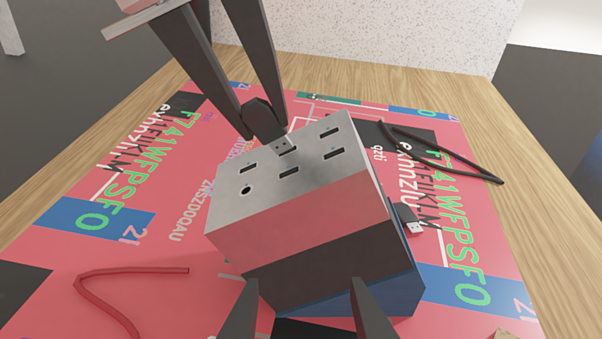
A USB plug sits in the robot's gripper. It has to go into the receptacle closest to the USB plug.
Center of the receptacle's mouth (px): [287, 151]
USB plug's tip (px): [285, 149]
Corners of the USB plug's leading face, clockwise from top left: [276, 151], [292, 142], [293, 147], [277, 155]
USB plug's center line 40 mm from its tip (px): [249, 103]
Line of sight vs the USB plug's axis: 55°
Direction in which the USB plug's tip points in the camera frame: [0.48, 0.61, 0.63]
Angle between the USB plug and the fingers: 14°
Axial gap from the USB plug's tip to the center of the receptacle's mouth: 2.9 mm
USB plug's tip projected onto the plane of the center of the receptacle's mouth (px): [287, 152]
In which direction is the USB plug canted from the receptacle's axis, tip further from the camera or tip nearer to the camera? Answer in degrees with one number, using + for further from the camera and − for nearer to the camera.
5
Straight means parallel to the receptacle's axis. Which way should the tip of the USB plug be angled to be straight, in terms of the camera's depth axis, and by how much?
Toward the camera, 5°
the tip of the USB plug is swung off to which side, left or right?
right
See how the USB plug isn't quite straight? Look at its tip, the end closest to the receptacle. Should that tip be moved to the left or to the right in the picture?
Left
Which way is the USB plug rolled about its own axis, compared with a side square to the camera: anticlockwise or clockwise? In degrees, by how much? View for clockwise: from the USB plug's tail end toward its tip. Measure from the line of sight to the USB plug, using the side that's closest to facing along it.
Clockwise, 19°
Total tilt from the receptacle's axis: 8°
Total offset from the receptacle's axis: 1.7 mm
